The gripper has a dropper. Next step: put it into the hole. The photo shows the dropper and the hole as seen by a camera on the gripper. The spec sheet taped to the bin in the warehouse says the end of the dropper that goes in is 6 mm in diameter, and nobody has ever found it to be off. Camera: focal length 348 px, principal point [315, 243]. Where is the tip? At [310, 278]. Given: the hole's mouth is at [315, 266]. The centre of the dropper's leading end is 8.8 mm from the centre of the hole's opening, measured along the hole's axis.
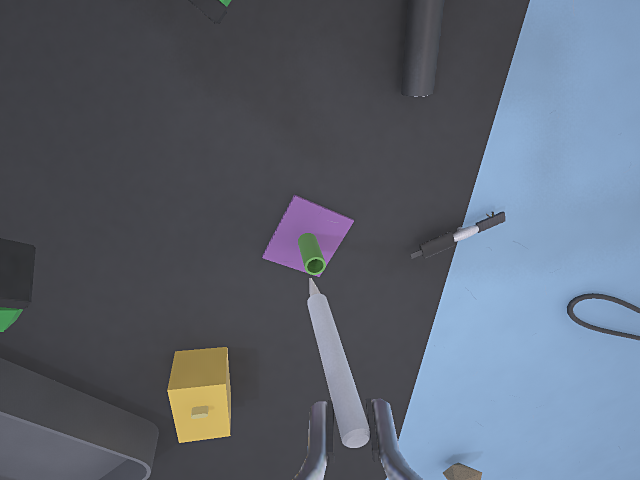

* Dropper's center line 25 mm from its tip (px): [320, 314]
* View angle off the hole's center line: 36 degrees
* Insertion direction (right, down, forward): [-0.18, -0.51, 0.84]
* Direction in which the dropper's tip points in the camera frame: [-0.18, -0.50, 0.84]
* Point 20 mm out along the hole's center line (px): [323, 291]
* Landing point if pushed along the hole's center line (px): [307, 268]
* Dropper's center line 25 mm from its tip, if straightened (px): [320, 314]
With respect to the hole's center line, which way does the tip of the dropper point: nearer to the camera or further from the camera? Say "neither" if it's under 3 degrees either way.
neither
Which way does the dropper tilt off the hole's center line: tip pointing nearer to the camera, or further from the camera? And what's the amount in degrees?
Further, 1 degree
